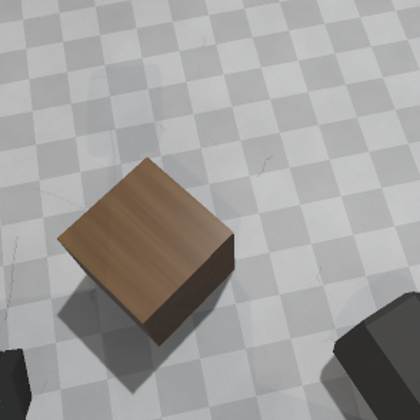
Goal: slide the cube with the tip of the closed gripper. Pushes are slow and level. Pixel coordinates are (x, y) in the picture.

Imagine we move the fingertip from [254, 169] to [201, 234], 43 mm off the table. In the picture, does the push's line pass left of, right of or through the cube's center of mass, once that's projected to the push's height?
Right of it

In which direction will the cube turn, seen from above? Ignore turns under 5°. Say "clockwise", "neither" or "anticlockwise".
clockwise
